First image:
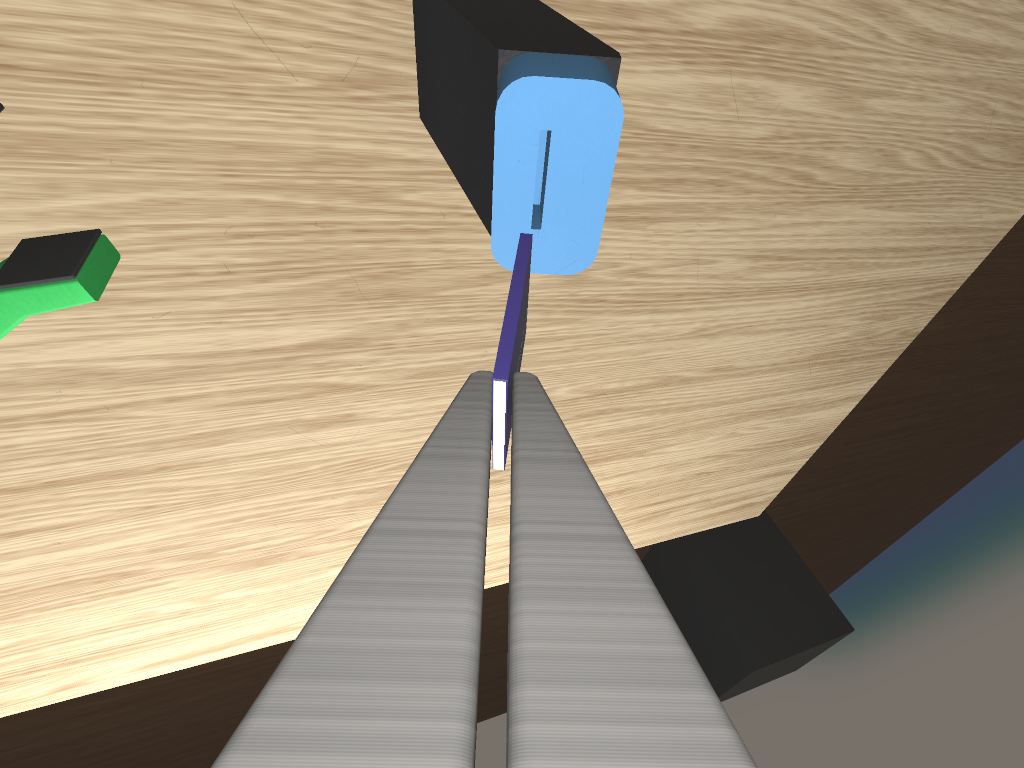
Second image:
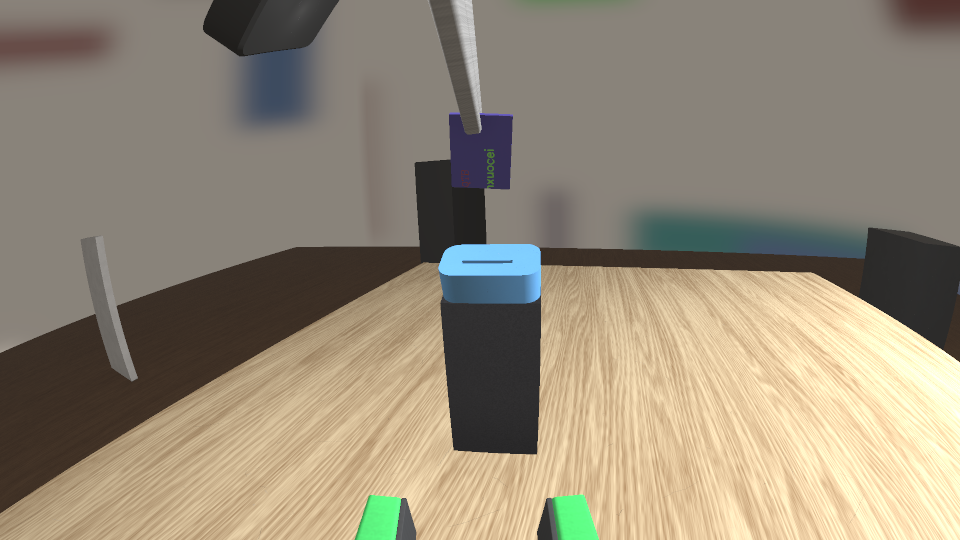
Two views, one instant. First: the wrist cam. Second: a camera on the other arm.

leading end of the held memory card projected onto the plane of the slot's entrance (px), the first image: x=523, y=186
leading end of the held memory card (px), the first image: x=523, y=286
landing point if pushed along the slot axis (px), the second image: x=488, y=266
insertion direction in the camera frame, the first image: [0.01, -0.71, 0.70]
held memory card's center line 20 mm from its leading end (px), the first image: x=509, y=368
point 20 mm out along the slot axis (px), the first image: x=542, y=227
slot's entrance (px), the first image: x=540, y=183
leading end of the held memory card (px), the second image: x=480, y=187
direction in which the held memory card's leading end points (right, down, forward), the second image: [0.00, 0.76, 0.65]
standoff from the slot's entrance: 39.5 mm
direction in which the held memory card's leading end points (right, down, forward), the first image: [0.12, -0.77, 0.63]
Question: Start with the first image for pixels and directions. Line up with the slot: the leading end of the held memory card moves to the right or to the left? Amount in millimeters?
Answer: 4.0 mm right
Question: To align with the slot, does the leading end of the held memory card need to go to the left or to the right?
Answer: right
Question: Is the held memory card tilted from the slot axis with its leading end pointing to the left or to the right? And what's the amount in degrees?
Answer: 7 degrees right
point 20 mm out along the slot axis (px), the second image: x=483, y=224
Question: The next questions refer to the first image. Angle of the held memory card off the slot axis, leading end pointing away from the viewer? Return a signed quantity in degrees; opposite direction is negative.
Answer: -5
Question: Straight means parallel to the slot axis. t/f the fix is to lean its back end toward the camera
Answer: true
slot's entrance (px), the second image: x=486, y=261
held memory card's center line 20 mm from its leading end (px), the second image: x=480, y=142
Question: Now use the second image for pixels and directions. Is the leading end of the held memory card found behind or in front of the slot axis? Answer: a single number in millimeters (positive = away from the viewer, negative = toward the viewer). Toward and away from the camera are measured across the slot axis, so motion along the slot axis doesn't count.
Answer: -4.0
